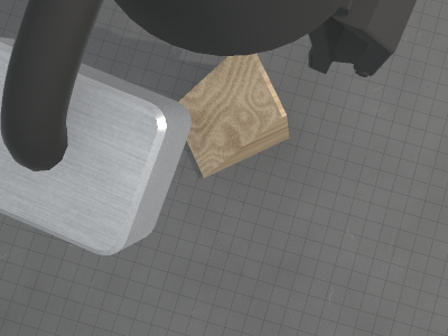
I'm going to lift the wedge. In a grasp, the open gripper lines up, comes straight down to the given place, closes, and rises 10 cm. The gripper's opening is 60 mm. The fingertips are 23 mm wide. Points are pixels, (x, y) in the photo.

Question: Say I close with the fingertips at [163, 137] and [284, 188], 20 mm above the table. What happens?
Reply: It slips out of the fingers as they lift.
